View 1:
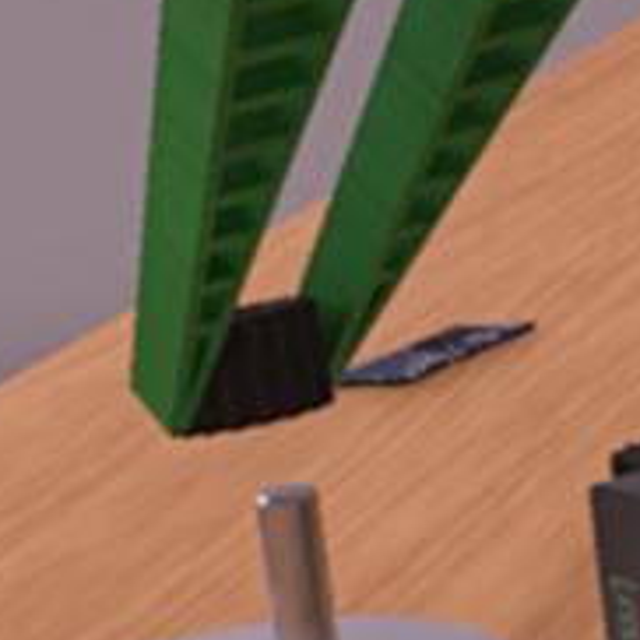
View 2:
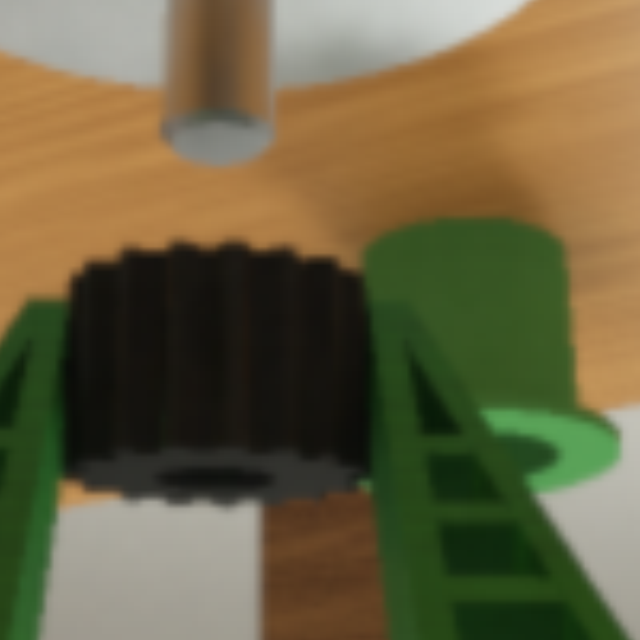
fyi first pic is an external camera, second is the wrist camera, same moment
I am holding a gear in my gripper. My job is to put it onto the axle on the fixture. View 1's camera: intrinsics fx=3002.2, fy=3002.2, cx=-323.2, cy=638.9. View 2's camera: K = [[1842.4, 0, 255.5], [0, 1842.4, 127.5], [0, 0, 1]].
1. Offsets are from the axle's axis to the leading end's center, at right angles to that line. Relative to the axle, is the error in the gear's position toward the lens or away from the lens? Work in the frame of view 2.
Away from the lens

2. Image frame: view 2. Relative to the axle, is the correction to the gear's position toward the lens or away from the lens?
Toward the lens
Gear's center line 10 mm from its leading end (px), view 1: [238, 350]
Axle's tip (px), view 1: [285, 490]
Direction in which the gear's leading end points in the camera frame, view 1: [0.23, 0.96, 0.14]
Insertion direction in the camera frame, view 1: [0.19, 0.95, 0.24]
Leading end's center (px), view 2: [218, 286]
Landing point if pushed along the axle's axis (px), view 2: [220, 171]
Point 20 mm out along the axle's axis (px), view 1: [265, 353]

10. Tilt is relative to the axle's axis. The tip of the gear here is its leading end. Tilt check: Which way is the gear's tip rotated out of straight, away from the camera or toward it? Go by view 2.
The tip is rotated 6.0° toward the camera.
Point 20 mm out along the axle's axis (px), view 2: [214, 382]
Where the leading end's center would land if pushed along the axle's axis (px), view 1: [263, 487]
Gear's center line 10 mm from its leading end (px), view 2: [216, 409]
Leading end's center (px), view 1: [252, 419]
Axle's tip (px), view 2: [217, 144]
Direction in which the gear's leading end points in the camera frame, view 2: [0.01, -0.93, 0.37]
